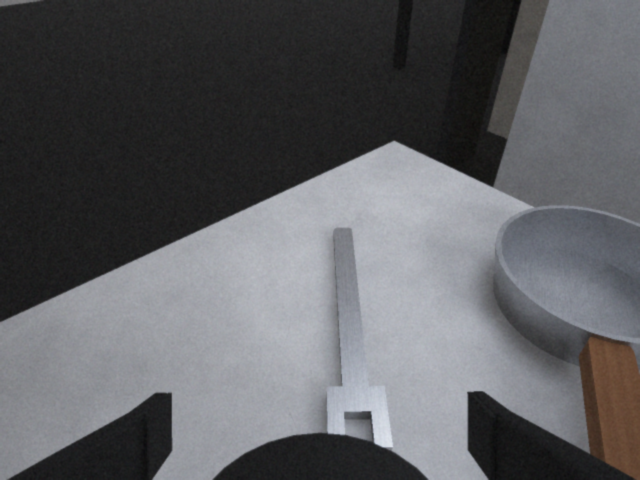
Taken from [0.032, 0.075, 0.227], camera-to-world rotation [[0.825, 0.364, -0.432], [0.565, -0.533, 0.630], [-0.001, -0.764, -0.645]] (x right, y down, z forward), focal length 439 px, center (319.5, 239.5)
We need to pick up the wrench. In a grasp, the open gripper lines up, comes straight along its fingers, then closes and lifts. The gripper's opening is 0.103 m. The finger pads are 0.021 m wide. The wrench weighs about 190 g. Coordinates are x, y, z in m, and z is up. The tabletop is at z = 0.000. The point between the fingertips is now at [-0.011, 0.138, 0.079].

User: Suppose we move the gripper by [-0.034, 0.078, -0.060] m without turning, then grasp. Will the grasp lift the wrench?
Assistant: No.
